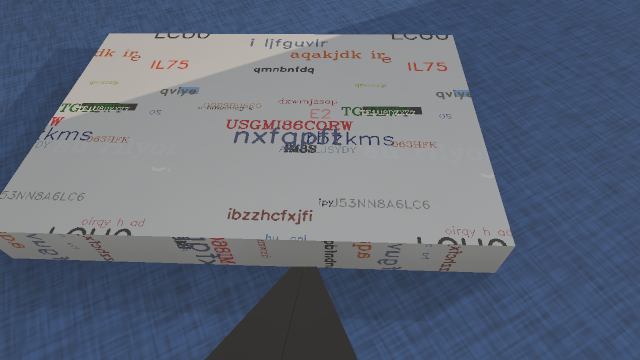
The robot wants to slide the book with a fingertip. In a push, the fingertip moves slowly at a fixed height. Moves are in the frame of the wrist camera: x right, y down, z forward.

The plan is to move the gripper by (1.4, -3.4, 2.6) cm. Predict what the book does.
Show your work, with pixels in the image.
The push goes from (304, 285) to (336, 195).
In the image, it goes mostly up.
The center of mass is at (265, 130). Projected to the push's height, it's at (264, 124).
The push's line passes right of the center of mass.
Pushing up, right of the center of mass, turns it counterclockwise.
Answer: It slides, and turns counterclockwise by about 10° (seen from above).
